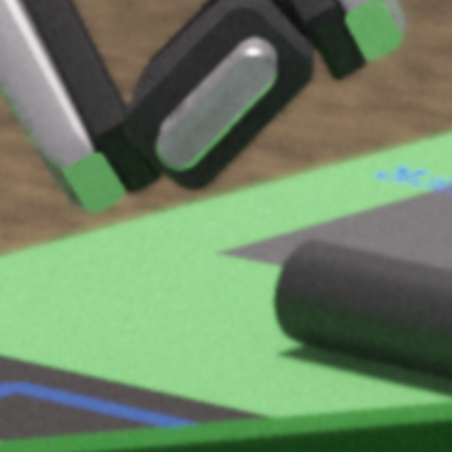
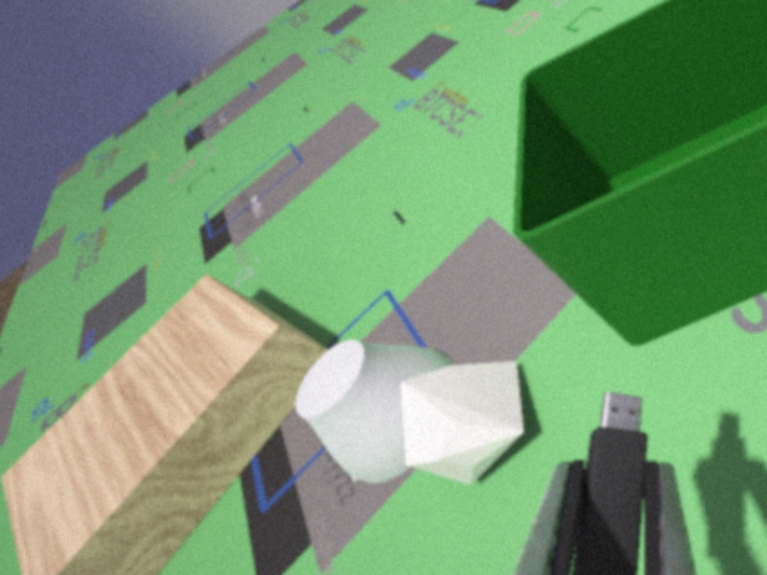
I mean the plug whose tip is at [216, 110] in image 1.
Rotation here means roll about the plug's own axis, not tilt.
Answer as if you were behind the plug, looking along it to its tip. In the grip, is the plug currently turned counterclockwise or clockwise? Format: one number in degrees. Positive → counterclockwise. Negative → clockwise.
-17
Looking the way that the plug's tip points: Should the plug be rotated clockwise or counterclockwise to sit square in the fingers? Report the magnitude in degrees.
17° counterclockwise
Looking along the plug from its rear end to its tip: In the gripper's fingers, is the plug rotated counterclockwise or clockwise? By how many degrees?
17° clockwise
